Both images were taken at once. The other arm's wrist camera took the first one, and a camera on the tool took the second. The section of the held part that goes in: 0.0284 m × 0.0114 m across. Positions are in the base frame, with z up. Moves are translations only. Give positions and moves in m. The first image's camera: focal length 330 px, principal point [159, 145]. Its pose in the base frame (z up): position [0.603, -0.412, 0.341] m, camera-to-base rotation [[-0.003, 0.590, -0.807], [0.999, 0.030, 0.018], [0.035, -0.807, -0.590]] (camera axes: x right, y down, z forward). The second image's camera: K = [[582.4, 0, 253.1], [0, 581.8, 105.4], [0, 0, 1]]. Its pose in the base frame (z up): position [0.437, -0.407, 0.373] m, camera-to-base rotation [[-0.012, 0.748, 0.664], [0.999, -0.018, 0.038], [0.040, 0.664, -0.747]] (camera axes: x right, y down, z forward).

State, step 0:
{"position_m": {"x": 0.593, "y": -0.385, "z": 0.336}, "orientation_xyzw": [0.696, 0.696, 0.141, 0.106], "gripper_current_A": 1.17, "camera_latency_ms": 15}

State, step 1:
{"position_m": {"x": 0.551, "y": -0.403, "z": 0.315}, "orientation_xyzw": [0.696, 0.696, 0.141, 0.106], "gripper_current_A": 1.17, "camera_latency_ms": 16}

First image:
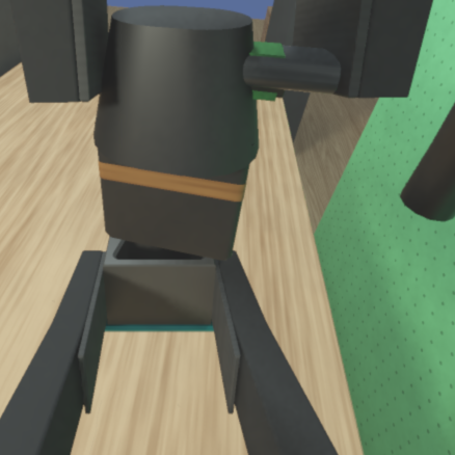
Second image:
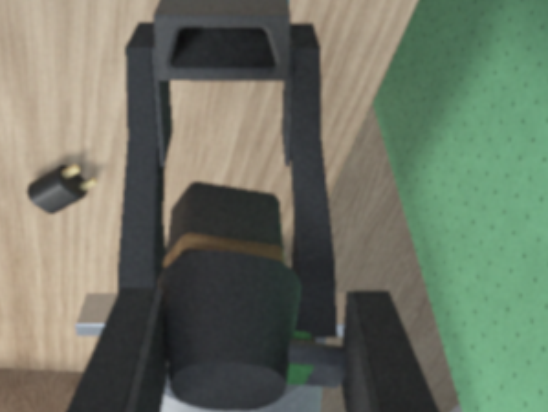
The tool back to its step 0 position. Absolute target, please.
{"x": 0.593, "y": -0.385, "z": 0.336}
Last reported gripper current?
1.17 A
